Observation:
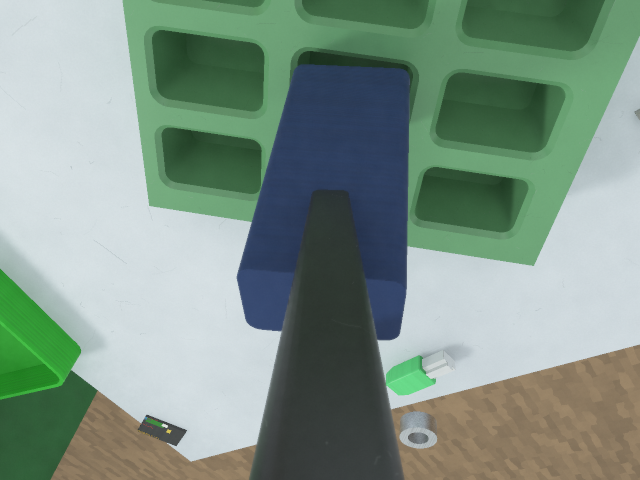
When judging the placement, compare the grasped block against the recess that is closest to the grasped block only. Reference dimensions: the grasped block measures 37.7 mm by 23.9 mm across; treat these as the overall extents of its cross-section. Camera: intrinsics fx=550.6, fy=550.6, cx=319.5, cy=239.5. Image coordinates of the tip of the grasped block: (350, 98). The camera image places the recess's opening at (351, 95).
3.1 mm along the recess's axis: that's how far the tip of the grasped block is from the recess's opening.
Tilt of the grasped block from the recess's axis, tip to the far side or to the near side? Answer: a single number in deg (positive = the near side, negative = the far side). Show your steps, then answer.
If it were straight, the grasped block would be seen about 25° from end-on
It's seen about 33° from end-on
Its rear end leans 33 - 25 = 8° to the far side, so its tip points to the near side
Answer: 8
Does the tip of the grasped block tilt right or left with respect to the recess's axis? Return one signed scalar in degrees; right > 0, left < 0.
-2
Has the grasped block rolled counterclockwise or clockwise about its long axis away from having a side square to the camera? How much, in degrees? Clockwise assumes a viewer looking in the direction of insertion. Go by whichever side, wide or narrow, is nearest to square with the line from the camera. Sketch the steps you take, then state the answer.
Across its tip, its midline runs from (294, 95) to (407, 101)
Square to the camera, that would run from (294, 90) to (406, 106)
So it's rolled about 6° counterclockwise
Answer: counterclockwise, 6 degrees
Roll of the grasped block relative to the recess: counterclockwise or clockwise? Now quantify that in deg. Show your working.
Across its tip, its midline runs from (294, 95) to (407, 101)
Matched to the recess, that would run from (294, 91) to (406, 105)
So it's rolled about 5° counterclockwise
Answer: counterclockwise, 5 degrees
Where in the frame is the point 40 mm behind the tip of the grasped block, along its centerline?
(339, 177)
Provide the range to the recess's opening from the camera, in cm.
19.3 cm
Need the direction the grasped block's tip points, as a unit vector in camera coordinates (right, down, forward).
[0.12, -0.74, 0.67]
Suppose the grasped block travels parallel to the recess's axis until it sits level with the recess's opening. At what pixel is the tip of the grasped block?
(351, 94)
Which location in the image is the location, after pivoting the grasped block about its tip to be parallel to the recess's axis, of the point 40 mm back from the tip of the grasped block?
(337, 159)
